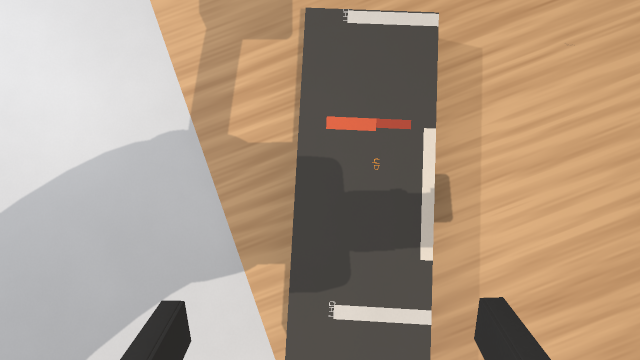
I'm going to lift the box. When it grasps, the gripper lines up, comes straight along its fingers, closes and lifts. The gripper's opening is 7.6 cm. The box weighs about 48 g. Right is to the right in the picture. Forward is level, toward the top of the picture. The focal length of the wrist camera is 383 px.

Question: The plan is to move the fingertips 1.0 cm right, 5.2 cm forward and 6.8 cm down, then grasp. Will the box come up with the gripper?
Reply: Yes
